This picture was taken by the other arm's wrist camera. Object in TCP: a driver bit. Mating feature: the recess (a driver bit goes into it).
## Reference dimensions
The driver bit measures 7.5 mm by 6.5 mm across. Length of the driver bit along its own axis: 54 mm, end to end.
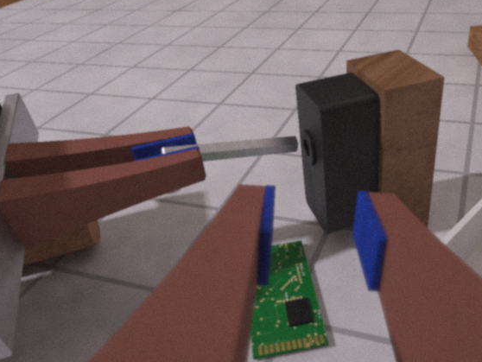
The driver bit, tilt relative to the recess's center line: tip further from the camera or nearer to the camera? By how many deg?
10 deg further
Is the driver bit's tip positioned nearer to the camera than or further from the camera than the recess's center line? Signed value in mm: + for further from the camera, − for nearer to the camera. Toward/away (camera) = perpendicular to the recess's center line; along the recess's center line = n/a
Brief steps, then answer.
Tip at (295, 143), recess at (306, 148)
Gap along the axis ≈ 2.0 mm
Pushed straight in, it lands at (299, 142)
Its miss has a component of 5.1 px further from the camera
Scale that way ≈ 0.62 px/mm
Offset = 5.1 / 0.62 = 8.2 mm
Answer: 8.2
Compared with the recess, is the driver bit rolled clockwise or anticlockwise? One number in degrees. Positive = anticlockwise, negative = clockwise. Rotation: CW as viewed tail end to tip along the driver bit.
-5
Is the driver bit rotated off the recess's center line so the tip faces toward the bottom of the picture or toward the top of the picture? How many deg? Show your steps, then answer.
Tip at (295, 143)
30 mm back along its center line: (224, 150)
If it were straight, that would be at (224, 160)
The difference has a component of 9.7 px toward the top of the picture
At about 2.57 px/mm, that's 9.7 / 2.57 = 3.8 mm
Its tail end leans asin(3.8 / 30) = 7° that way, so its tip points toward the bottom of the picture
Answer: 7 deg down
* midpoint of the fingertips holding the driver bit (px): (199, 152)
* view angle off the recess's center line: 75 deg
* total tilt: 12 deg
